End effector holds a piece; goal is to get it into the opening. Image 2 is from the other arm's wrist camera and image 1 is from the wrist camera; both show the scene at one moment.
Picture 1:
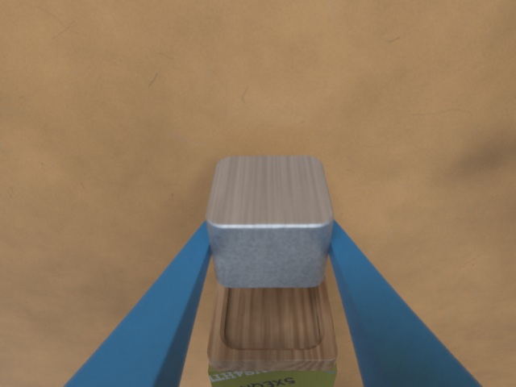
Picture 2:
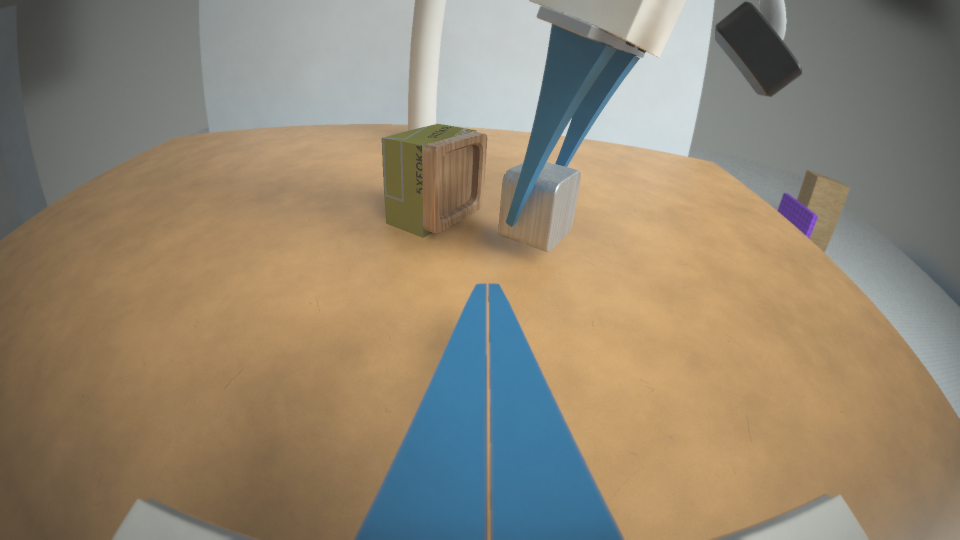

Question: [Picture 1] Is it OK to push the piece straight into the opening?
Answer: Yes. It's lined up and straight, so guide it straight in.
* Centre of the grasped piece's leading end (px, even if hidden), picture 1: [269, 246]
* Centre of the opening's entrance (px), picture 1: [271, 302]
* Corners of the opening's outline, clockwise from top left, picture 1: [230, 267], [312, 267], [322, 346], [221, 346]
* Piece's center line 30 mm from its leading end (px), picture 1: [269, 196]
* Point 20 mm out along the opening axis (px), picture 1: [271, 279]
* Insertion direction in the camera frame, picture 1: [0.01, 0.78, 0.63]
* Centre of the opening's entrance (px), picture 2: [462, 181]
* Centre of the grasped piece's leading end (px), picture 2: [517, 196]
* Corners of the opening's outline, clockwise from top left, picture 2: [441, 156], [482, 143], [479, 202], [440, 223]
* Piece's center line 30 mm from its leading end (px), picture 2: [557, 208]
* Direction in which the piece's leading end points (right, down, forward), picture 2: [-0.84, -0.33, 0.43]
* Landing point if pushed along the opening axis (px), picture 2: [462, 180]
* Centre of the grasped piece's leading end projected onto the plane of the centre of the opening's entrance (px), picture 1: [270, 303]
